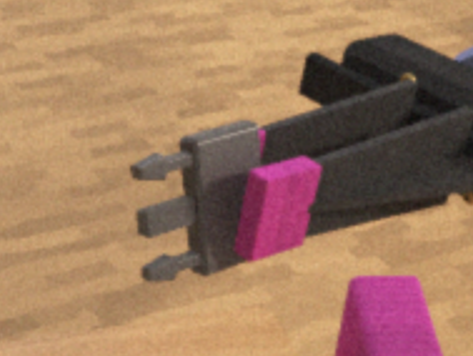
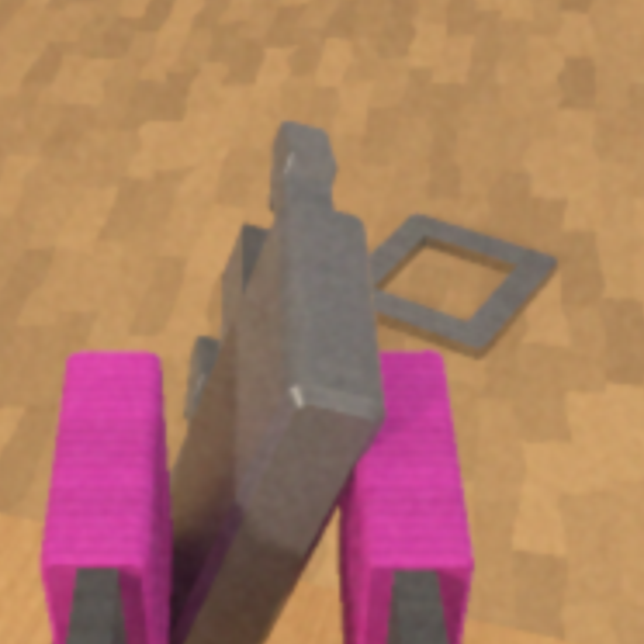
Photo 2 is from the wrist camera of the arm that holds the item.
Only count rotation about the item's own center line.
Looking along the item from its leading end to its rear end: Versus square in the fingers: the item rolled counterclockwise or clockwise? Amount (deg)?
counterclockwise, 18 deg

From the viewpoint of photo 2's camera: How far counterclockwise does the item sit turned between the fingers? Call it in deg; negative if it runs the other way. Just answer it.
-18
